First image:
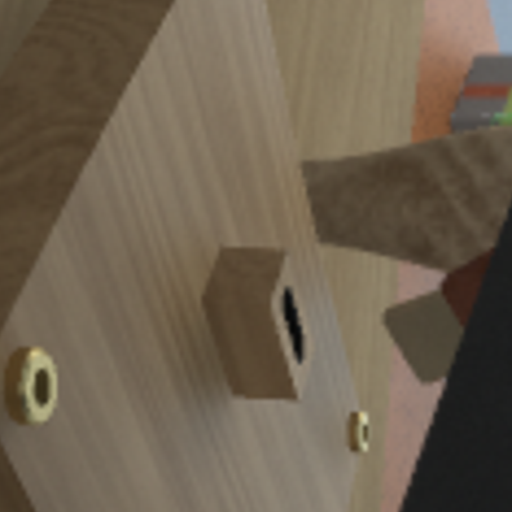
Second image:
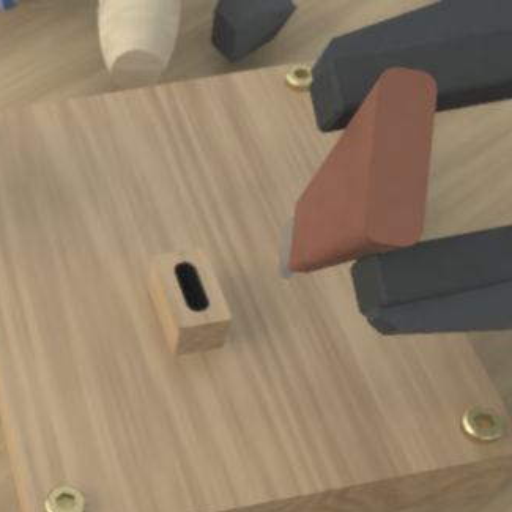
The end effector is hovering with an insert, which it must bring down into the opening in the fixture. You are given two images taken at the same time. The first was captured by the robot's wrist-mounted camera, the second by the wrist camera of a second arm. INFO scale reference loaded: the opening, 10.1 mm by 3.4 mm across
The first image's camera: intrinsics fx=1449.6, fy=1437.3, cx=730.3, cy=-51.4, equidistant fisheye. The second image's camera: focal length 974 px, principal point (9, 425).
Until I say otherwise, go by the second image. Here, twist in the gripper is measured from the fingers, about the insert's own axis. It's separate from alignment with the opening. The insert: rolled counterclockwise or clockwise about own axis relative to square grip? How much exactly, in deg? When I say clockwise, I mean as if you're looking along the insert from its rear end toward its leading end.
19° clockwise
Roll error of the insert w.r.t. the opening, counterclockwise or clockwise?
clockwise
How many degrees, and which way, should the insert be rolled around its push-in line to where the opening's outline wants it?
19° counterclockwise.
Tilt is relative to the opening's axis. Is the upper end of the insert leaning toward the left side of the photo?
No
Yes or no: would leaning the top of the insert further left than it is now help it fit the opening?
yes
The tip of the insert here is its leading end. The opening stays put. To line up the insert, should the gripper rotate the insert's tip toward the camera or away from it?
Rotate the tip 24° toward the camera.
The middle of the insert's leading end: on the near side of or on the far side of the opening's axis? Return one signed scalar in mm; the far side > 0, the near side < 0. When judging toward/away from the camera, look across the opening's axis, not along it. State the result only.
-1.9
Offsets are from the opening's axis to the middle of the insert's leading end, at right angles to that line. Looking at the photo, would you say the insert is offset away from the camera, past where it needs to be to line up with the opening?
No
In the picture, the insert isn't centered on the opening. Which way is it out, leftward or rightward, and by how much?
Rightward, 12.7 mm
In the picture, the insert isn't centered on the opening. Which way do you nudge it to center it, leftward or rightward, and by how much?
Leftward, 12.7 mm
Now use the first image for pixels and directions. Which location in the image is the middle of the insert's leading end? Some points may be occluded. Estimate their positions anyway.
(404, 347)
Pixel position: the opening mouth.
(294, 326)
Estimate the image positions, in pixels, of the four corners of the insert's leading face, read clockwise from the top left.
(386, 308), (428, 377), (422, 387), (379, 317)
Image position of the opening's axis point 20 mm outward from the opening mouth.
(474, 331)
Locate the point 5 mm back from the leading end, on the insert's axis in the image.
(446, 332)
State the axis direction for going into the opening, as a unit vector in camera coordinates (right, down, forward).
[-1.00, 0.01, -0.01]
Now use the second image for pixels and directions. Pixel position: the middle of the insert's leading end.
(286, 250)
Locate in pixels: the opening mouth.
(191, 286)
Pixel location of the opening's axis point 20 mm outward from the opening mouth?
(209, 200)
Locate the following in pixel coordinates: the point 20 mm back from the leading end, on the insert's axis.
(336, 209)
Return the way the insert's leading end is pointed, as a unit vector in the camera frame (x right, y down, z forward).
[-0.03, 0.08, 1.00]
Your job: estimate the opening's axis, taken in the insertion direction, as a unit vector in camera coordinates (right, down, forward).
[0.03, 0.51, 0.86]
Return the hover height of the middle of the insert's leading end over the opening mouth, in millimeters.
15.2
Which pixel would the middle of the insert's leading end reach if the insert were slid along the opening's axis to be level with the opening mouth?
(266, 312)
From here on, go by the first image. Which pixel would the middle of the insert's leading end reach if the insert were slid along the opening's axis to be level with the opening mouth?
(257, 342)
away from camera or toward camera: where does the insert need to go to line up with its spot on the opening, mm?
away from camera, 12.7 mm
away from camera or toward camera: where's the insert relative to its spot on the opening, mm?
toward camera, 12.7 mm
